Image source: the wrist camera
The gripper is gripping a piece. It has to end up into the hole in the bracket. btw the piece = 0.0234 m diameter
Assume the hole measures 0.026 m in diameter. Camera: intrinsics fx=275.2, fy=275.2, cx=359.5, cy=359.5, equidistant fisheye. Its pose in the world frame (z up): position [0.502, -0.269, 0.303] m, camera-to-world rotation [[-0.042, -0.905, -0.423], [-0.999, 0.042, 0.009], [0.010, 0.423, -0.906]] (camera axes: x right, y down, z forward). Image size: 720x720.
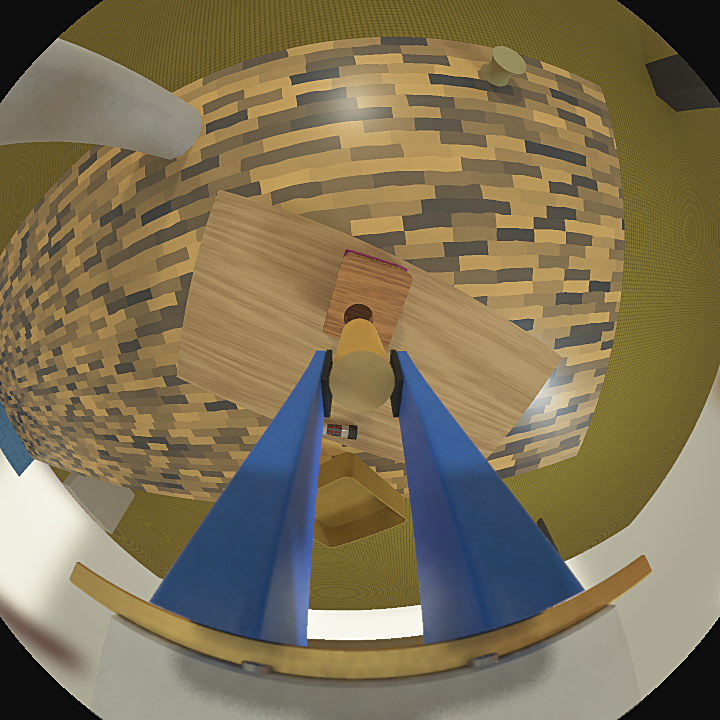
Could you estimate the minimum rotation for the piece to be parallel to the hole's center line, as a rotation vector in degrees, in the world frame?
[-1, -9, 0]
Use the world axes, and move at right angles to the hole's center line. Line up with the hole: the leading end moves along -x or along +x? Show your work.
Move right ≈ -0.4 mm, along [-0.02, -1.00, 0.00]
Move to the far side ≈ 5.7 mm, along [-1.00, 0.02, 0.00]
x: -0.4 × -0.02 + 5.7 × -1.0 = -5.7 mm
Answer: -x
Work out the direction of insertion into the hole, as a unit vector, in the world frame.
[0.00, 0.00, -1.00]
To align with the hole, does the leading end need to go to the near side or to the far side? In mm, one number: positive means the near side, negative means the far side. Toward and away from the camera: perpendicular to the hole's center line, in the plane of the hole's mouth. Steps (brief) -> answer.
Leading end at (359, 336), hole at (358, 318)
Gap along the axis ≈ 61.1 mm
Pushed straight in, it lands at (358, 311)
Its miss has a component of 6.3 px to the near side
Scale that way ≈ 1.11 px/mm
Offset = 6.3 / 1.11 = 5.7 mm
Answer: -5.7
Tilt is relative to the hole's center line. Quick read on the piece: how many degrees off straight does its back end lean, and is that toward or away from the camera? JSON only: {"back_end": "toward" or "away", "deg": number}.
{"back_end": "toward", "deg": 9}
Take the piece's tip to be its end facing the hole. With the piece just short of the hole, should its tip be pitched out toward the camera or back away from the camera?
Out toward the camera
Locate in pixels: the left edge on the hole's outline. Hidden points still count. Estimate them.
(343, 318)
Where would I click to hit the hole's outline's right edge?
(373, 318)
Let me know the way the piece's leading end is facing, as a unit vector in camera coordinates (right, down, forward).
[-0.01, -0.28, 0.96]
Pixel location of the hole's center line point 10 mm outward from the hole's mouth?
(358, 321)
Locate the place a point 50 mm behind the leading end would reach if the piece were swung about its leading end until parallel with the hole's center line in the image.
(360, 372)
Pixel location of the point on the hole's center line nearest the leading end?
(359, 344)
